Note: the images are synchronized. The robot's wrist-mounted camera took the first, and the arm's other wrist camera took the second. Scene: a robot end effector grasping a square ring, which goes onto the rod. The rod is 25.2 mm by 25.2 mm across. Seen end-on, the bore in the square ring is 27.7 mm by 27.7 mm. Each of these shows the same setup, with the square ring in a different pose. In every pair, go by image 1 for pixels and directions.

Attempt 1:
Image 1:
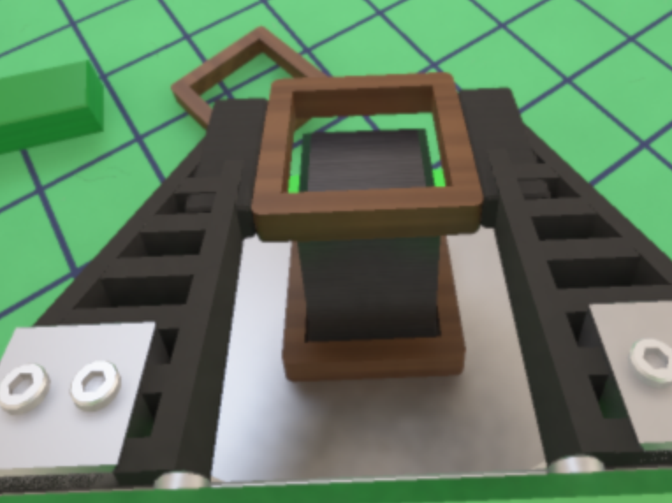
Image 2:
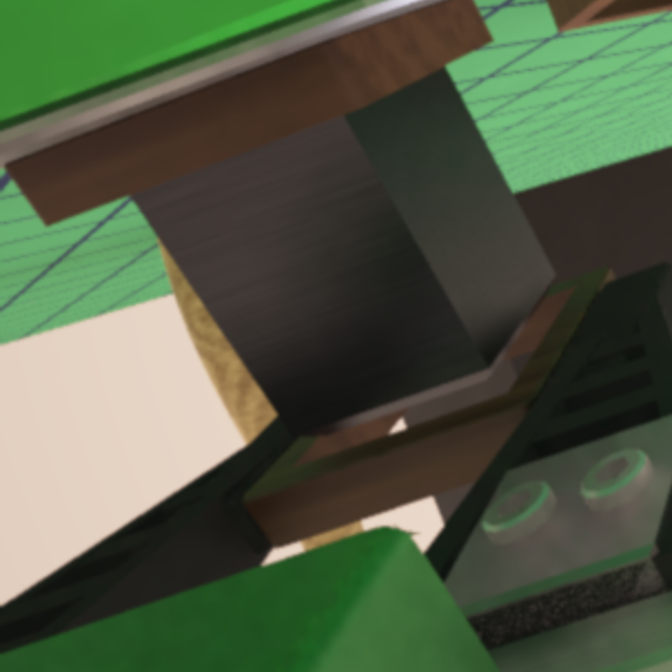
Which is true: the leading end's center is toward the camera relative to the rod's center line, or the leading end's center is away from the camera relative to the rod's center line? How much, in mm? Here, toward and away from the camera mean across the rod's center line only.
0.0 mm

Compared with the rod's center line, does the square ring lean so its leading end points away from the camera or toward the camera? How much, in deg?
0 deg

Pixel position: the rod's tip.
[365, 166]

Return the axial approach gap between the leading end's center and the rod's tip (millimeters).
1.0 mm

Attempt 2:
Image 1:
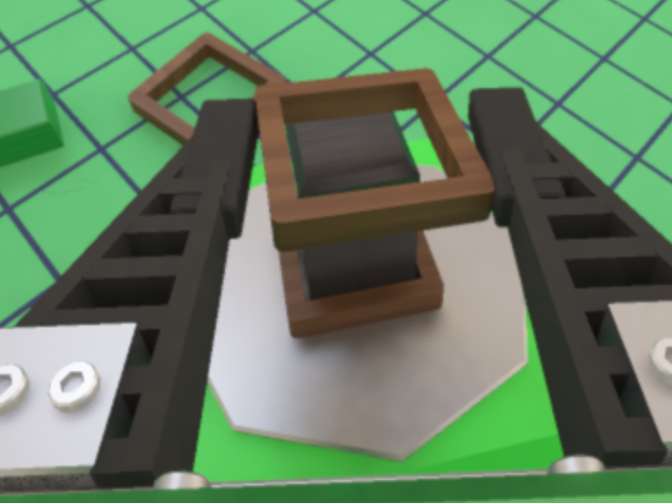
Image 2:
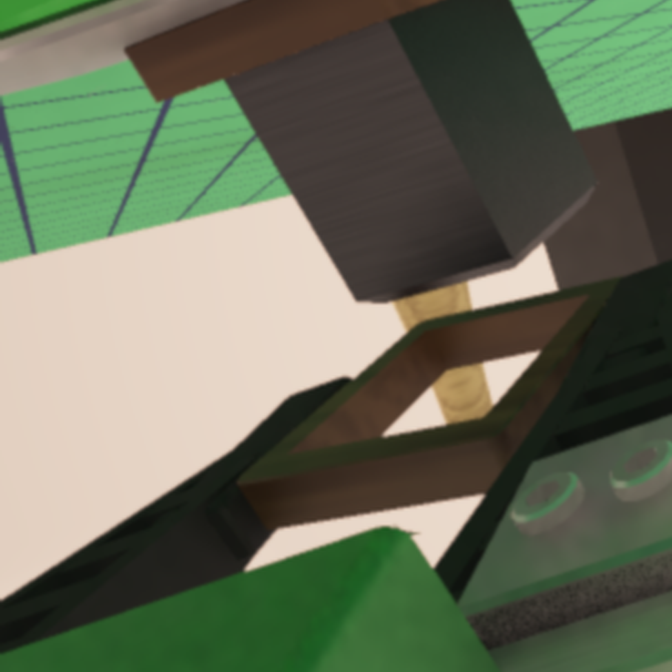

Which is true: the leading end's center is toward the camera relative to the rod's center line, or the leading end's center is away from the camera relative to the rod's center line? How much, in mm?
Toward, 17.1 mm

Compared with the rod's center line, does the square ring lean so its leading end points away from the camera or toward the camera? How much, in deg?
0 deg

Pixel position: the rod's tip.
[348, 138]

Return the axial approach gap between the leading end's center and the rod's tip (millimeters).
8.5 mm

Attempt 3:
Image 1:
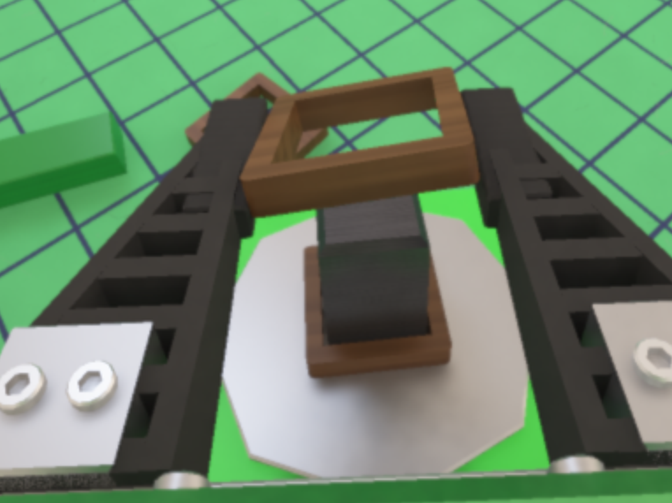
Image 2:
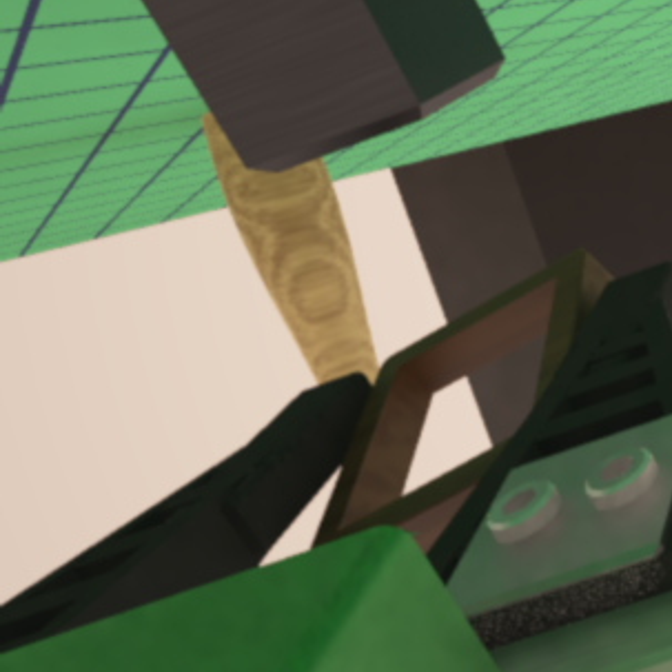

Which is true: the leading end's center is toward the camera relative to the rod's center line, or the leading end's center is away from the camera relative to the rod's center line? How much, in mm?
Toward, 18.4 mm

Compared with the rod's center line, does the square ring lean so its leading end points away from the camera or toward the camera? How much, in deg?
Toward, 16 deg

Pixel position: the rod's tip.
[368, 204]

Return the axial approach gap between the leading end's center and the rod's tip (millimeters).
33.4 mm

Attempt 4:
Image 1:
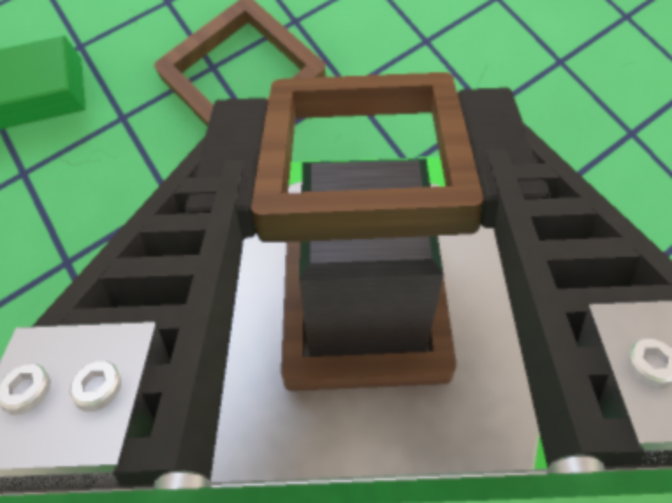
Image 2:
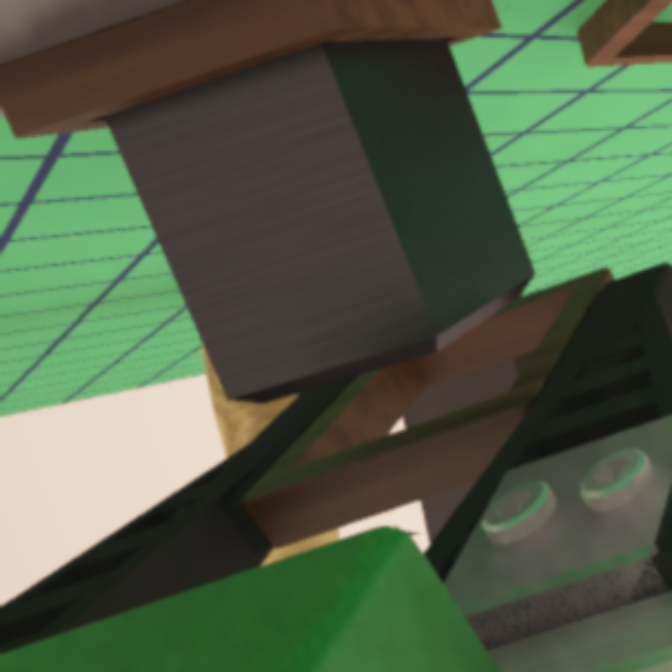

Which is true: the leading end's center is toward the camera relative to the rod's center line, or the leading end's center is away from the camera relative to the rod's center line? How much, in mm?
Away, 6.2 mm

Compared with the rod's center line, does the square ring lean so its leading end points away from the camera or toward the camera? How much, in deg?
Toward, 10 deg

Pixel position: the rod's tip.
[368, 208]

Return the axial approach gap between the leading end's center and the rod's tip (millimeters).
5.6 mm
